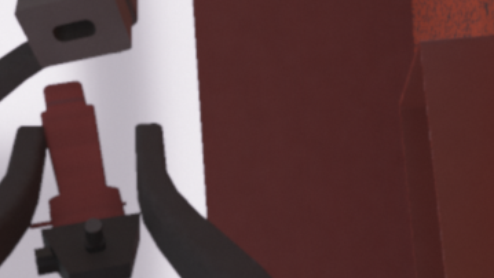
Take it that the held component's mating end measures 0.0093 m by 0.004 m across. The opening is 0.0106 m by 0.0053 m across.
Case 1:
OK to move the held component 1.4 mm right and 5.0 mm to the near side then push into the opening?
Not yet. Swing the held component's back end 11° left and 5° to the far side, pivoting on its tip. Turn it 16° counterclockwise, as seen from its back end. Then make that move, and push it straight in.

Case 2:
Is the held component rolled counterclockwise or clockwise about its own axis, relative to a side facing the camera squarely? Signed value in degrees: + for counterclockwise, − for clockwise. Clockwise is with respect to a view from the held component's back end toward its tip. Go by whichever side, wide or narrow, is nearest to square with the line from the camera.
-4

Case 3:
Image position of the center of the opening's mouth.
x=74, y=30

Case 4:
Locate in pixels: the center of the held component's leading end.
x=62, y=88

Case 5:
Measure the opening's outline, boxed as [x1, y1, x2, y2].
[52, 19, 96, 42]

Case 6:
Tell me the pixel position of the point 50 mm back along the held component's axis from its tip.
x=99, y=269

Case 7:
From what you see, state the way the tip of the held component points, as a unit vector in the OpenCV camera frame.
[-0.20, -0.70, 0.68]

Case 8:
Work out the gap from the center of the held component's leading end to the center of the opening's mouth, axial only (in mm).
14.8 mm

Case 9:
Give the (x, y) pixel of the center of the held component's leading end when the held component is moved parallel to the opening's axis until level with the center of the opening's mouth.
x=67, y=45
